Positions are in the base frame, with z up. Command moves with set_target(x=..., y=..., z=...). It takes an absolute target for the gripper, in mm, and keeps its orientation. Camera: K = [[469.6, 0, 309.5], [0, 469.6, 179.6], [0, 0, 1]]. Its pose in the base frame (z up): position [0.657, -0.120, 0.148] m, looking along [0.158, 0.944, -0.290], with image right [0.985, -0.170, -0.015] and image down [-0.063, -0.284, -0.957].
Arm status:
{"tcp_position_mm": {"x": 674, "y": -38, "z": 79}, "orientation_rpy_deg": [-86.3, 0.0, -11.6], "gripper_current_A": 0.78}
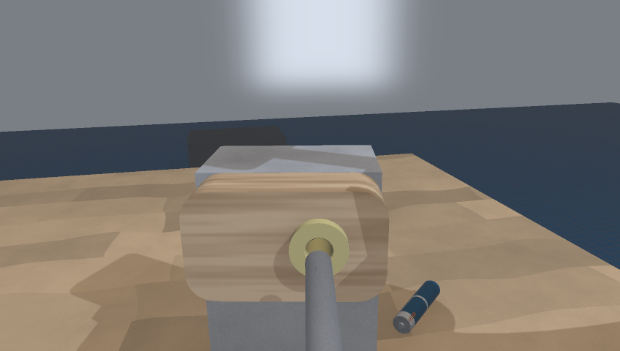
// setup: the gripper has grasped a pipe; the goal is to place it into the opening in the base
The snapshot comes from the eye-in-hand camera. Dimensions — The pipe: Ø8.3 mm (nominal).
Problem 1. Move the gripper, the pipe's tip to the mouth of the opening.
set_target(x=676, y=-30, z=79)
